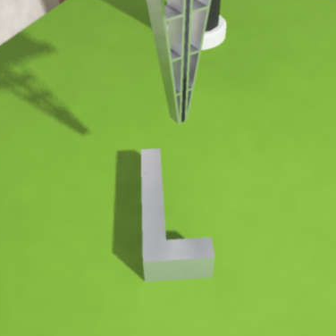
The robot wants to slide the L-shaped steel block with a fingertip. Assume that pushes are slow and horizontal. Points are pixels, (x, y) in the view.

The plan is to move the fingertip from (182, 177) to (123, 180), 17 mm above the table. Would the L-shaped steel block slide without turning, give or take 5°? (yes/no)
no
